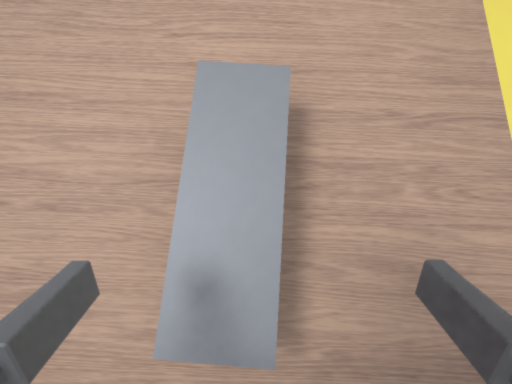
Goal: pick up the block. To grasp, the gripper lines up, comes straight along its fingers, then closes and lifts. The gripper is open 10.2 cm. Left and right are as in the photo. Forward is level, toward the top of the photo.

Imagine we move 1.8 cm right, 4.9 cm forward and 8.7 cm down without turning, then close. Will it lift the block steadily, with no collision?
No.

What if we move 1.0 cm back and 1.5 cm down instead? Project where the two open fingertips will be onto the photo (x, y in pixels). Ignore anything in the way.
(117, 302) and (396, 302)

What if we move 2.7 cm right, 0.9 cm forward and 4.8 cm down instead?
(210, 248) and (408, 247)

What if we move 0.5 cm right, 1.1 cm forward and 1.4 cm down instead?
(137, 242) and (403, 242)

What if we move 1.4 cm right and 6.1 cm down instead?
(190, 265) and (373, 265)

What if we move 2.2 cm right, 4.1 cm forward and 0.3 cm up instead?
(172, 152) and (470, 151)

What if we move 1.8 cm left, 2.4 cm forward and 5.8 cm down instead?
(135, 221) and (314, 220)
